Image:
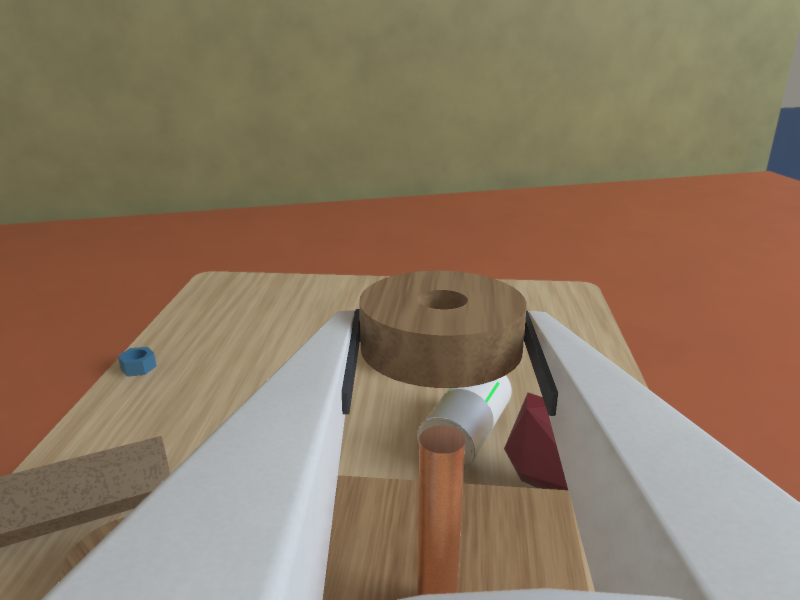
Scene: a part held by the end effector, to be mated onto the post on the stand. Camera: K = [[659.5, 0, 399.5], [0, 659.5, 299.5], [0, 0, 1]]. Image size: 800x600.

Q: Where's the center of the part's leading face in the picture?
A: x=441, y=347
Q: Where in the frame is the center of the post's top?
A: x=442, y=439
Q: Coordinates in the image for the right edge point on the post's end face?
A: x=465, y=440
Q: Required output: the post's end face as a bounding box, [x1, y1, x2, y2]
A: [419, 425, 465, 453]
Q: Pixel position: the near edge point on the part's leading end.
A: x=439, y=388
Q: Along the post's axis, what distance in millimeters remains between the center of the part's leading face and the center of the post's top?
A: 21.8 mm
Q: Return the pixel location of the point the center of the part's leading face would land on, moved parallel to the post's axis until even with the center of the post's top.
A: x=439, y=423
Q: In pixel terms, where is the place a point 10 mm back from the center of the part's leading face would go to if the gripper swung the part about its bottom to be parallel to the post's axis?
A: x=442, y=310
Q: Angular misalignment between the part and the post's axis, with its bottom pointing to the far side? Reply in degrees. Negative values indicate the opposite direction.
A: -2
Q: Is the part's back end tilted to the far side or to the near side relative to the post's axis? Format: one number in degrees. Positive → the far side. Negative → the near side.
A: +2
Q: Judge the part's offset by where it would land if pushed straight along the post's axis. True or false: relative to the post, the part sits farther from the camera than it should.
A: True
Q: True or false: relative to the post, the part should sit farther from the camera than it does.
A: False
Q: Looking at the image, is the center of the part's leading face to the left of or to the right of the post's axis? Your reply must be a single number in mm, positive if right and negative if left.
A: -0.9
